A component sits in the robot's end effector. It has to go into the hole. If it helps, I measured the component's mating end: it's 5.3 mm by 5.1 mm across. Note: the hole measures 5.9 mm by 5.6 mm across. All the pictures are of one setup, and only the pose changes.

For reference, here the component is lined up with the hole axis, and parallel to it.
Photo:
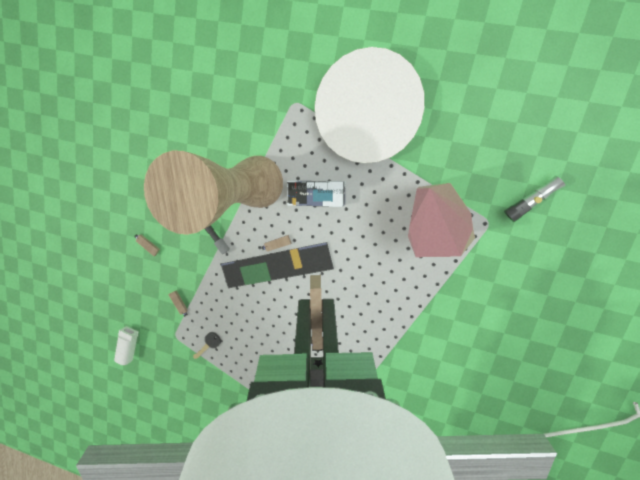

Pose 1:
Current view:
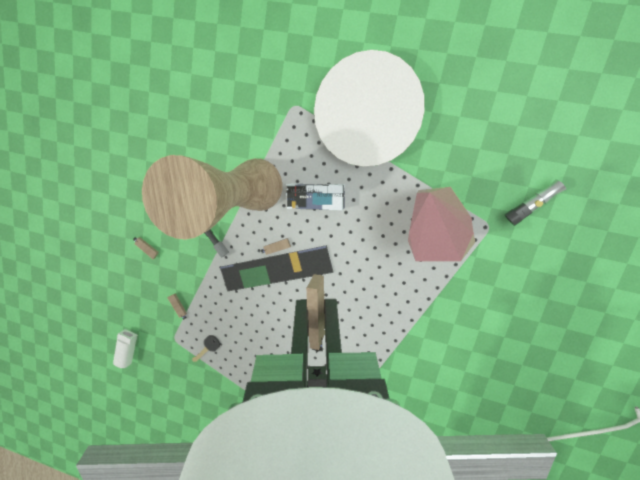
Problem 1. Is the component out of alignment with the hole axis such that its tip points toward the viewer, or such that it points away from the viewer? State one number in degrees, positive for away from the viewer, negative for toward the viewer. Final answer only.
0
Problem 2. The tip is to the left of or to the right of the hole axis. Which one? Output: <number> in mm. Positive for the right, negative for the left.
1
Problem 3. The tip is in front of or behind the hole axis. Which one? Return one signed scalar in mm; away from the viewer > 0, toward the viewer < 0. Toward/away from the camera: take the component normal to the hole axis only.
3
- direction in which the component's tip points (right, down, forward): [0.02, 0.91, 0.41]

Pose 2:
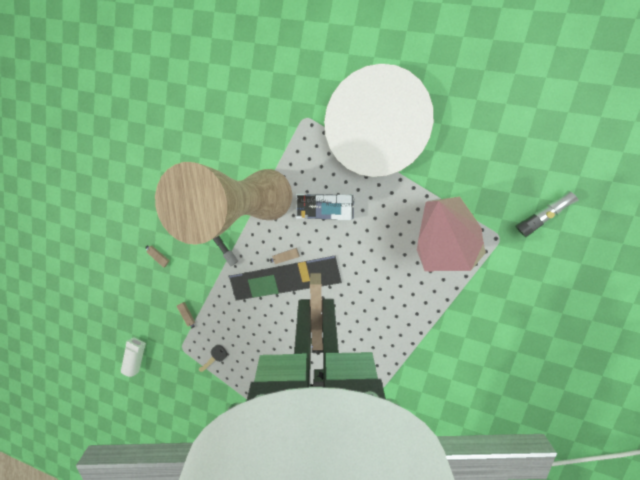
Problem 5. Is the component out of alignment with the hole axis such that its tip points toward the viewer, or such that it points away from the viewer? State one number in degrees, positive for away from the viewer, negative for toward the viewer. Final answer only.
-3
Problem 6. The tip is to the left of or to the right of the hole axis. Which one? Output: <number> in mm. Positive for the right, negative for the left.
-2
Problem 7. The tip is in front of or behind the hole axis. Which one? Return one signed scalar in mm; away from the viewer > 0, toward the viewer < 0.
2
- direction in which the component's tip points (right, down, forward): [0.02, 0.95, 0.31]
